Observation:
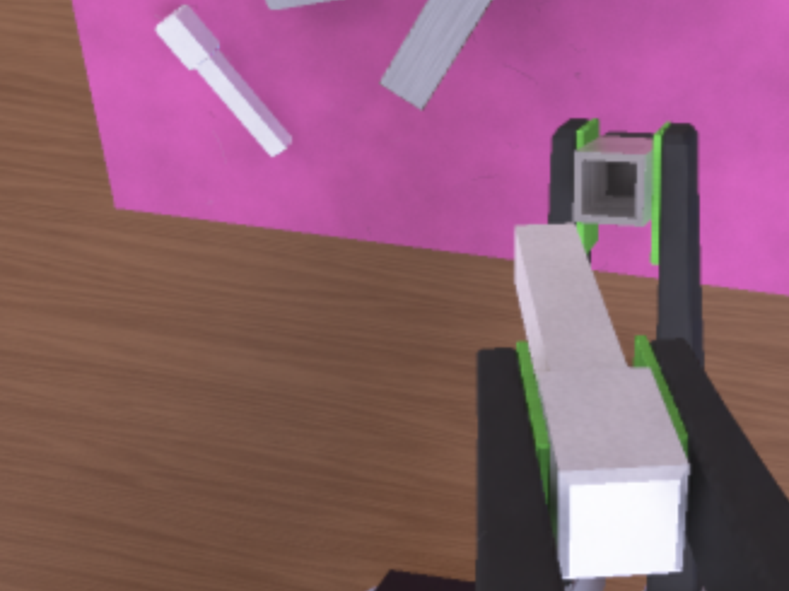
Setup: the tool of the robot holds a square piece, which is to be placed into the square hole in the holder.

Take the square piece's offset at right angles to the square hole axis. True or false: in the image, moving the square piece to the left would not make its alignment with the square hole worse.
False
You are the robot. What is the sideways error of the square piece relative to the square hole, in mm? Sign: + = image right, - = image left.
-2 mm
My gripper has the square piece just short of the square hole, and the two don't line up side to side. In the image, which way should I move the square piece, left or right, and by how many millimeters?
Right, 2 mm
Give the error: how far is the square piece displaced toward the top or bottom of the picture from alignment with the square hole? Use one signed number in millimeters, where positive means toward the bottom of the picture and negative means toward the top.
+4 mm
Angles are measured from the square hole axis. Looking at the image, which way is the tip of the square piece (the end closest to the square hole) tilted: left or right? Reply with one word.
left
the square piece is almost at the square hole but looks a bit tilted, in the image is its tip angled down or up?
its tip is angled up.
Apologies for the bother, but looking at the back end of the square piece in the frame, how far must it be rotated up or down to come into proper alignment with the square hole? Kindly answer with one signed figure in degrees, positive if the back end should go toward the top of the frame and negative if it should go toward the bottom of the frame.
+9°
